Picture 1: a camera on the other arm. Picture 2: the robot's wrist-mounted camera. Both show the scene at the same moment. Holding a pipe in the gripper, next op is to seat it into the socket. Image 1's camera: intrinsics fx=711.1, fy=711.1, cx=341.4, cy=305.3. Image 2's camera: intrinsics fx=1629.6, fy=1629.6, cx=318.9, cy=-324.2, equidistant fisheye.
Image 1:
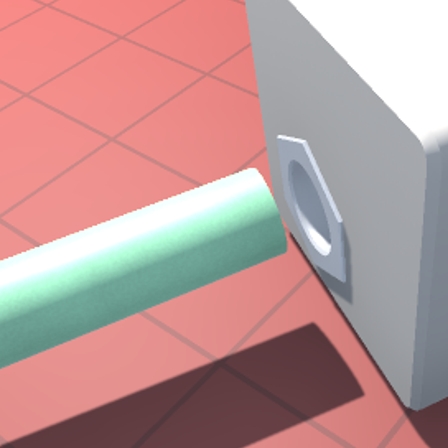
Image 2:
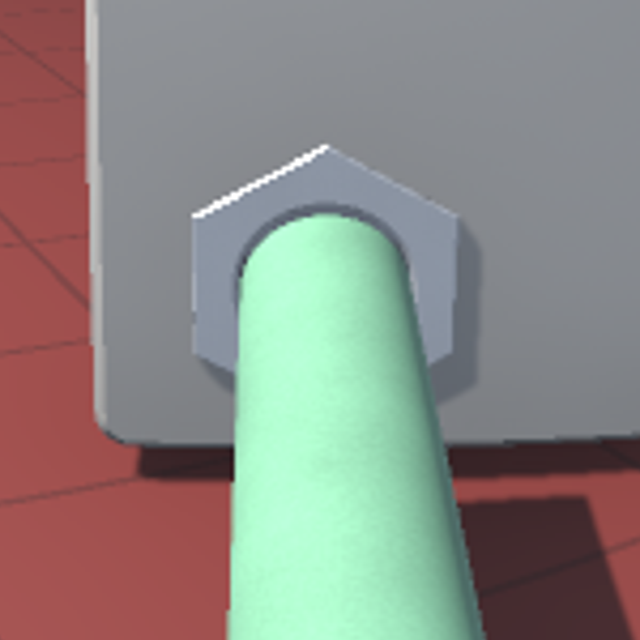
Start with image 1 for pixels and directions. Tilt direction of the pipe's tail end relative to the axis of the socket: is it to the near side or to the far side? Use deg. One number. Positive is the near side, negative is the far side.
-1

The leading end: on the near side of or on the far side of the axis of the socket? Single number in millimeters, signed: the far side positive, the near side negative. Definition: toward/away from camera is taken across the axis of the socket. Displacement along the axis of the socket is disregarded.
-2.6

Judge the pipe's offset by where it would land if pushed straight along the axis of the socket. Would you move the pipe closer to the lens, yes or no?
No

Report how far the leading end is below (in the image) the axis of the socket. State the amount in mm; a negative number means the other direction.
-3.2

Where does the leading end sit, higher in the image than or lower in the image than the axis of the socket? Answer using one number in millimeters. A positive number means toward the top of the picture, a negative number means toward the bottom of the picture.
3.2

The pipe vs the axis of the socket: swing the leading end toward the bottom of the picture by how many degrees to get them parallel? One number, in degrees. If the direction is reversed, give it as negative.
1

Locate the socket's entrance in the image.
(308, 208)

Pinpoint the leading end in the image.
(268, 210)

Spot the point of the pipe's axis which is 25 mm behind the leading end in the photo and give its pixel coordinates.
(181, 244)

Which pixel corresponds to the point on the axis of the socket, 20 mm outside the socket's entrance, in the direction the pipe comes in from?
(242, 232)

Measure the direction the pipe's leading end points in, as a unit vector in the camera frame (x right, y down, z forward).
[0.89, -0.39, 0.23]

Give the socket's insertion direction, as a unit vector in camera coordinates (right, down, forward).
[0.89, -0.37, 0.26]

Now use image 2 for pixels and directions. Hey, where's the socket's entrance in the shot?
(324, 288)

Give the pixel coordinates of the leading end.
(325, 292)

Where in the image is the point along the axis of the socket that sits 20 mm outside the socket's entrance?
(329, 341)

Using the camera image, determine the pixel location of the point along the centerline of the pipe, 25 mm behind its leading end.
(332, 370)

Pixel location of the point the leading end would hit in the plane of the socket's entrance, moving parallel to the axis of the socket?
(323, 263)

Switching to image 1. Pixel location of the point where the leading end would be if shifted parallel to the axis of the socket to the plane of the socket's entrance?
(307, 196)

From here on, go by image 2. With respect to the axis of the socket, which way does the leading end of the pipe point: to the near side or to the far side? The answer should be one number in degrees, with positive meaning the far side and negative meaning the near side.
-2

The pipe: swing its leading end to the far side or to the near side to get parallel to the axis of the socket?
far side
